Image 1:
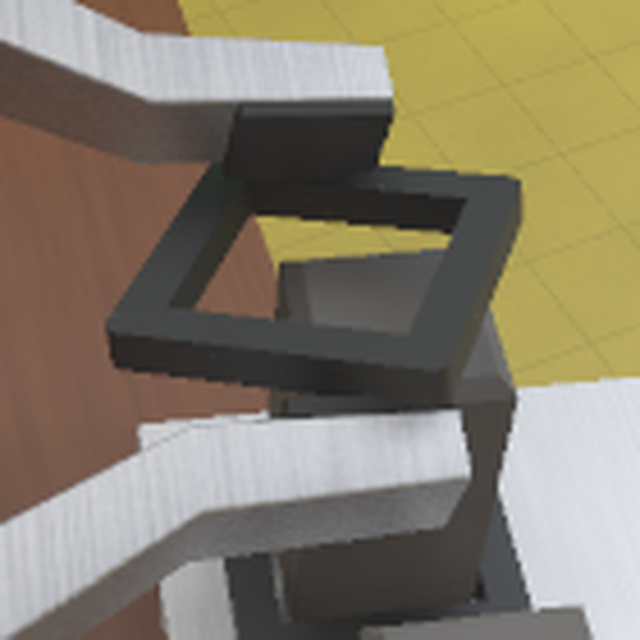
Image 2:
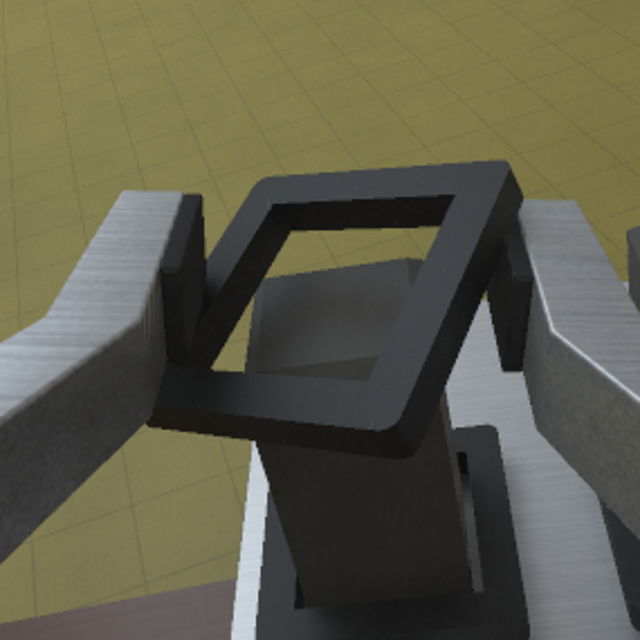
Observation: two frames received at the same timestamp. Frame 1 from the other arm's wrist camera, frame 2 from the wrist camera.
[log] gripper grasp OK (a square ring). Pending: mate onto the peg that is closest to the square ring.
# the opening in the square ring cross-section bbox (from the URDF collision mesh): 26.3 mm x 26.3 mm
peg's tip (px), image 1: (397, 316)
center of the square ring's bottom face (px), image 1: (325, 289)
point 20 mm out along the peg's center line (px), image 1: (416, 191)
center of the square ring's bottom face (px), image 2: (333, 310)
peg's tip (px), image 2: (334, 311)
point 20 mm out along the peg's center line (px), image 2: (303, 177)
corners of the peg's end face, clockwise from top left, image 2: (265, 277), (407, 257), (414, 350), (254, 371)
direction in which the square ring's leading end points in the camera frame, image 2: [0.44, 0.69, 0.57]
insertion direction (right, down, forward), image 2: [0.20, 0.82, 0.54]
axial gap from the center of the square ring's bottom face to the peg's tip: 7.1 mm
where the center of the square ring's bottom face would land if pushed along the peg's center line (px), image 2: (344, 357)
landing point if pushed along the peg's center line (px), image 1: (320, 332)
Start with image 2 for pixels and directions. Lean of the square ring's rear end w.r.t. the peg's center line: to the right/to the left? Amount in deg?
left, 15.7°
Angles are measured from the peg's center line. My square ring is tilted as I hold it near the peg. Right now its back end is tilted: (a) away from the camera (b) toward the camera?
b
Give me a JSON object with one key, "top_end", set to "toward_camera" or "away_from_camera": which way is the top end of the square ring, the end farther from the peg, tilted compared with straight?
{"top_end": "toward_camera"}
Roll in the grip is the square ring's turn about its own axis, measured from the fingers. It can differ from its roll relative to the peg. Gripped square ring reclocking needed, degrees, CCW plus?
+24.4°
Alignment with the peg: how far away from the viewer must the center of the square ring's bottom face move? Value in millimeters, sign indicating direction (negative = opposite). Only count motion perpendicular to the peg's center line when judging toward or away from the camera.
9.2
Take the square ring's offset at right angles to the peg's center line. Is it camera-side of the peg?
Yes.
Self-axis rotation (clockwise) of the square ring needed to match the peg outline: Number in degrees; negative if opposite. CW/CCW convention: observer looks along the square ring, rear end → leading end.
-27.0
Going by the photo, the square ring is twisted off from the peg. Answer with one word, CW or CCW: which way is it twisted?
CW
